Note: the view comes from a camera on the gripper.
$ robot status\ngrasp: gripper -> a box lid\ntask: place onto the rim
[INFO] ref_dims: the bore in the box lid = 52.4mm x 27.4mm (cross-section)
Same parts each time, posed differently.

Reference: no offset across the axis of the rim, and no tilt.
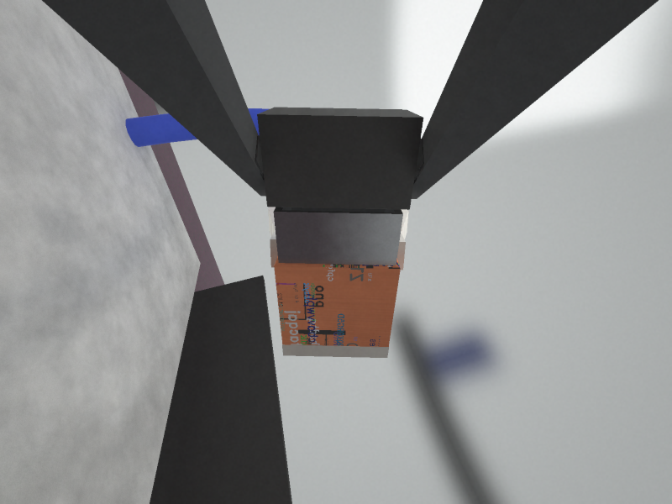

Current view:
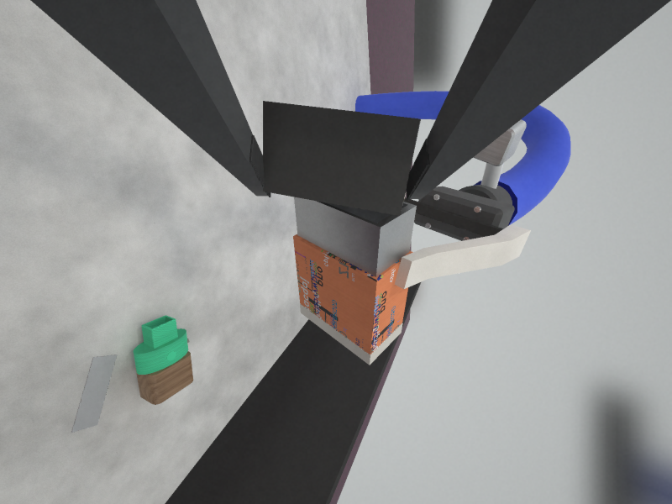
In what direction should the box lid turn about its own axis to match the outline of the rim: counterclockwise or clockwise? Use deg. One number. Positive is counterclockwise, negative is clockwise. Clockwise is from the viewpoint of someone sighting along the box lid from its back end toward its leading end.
-27.9
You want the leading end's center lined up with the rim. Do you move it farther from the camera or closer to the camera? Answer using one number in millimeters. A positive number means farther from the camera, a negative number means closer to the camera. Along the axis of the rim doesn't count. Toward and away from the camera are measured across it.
6.8
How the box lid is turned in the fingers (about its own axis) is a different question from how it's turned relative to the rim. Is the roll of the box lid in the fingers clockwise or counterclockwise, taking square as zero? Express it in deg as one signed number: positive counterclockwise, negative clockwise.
-14.4

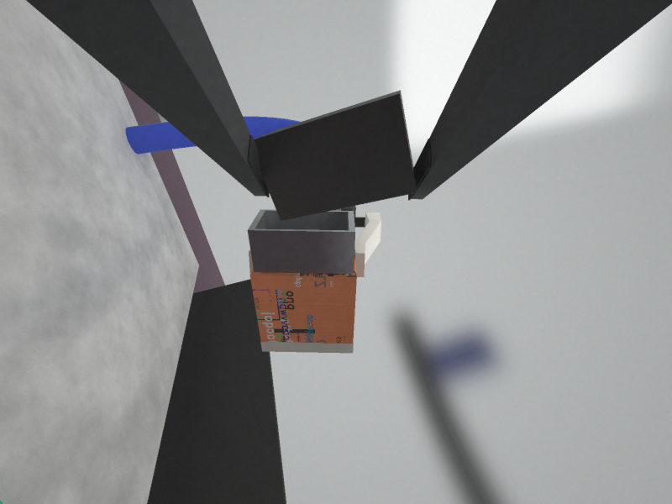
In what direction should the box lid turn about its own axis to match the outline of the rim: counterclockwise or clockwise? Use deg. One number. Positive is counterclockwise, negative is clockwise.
10.5
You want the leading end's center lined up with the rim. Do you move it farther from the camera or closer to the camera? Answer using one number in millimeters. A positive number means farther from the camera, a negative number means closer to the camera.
18.0
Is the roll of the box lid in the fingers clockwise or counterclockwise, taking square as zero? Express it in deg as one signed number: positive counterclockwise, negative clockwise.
-10.9
